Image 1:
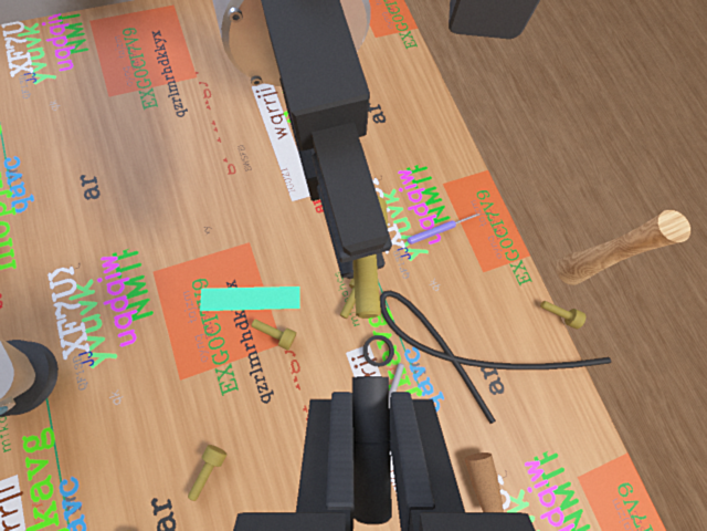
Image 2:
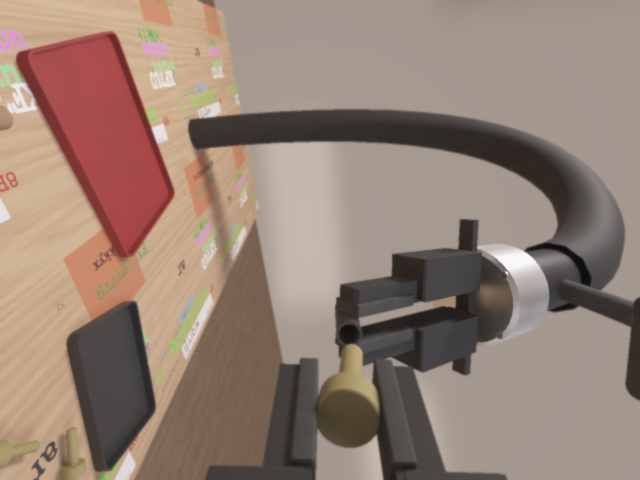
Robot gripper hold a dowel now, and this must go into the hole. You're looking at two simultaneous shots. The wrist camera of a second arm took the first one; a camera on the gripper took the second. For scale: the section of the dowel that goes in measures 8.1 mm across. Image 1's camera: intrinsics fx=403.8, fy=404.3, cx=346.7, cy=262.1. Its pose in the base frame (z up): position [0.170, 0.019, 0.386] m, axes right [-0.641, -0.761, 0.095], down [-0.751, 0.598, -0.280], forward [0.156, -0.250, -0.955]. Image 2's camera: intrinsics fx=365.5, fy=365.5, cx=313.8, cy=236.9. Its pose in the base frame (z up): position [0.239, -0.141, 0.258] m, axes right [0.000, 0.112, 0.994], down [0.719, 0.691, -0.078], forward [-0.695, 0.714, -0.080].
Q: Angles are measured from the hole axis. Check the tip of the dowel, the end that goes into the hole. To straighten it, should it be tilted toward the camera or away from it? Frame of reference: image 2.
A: Away from it
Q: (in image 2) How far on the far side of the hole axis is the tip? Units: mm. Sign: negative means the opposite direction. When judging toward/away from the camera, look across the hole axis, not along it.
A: +0.3
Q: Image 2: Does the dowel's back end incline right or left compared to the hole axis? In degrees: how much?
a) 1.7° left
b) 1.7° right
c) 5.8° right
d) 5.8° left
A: d
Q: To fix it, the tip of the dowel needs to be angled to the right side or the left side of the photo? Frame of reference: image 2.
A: It needs to be angled to the left side.
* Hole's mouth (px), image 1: [370, 376]
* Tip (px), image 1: [368, 316]
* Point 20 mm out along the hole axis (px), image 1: [369, 312]
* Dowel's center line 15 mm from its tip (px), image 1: [365, 272]
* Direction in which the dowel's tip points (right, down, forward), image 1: [0.05, 0.94, -0.34]
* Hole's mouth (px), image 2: [349, 334]
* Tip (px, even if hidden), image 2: [352, 353]
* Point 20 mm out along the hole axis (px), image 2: [352, 353]
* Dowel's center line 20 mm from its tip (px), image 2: [349, 381]
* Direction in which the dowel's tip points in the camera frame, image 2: [0.13, -0.15, 0.98]
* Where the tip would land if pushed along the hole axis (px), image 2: [349, 335]
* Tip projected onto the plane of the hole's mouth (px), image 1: [369, 376]
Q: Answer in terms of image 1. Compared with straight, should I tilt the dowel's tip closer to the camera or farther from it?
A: Farther from the camera.
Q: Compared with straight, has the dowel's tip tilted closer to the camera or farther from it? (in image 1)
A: Closer to the camera.
